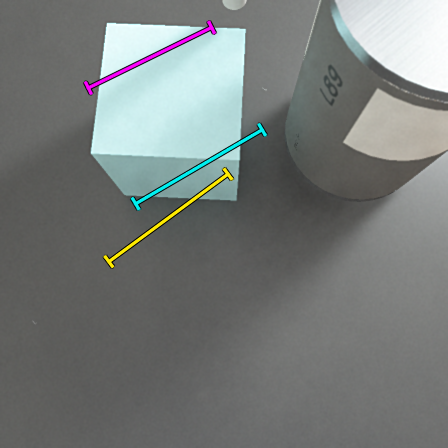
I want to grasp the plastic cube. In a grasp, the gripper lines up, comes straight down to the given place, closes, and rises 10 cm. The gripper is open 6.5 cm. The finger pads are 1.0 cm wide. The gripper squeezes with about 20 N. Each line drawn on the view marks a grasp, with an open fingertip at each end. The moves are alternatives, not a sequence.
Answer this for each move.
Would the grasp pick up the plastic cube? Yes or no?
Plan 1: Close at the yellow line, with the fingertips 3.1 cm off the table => No
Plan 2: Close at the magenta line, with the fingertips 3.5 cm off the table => No
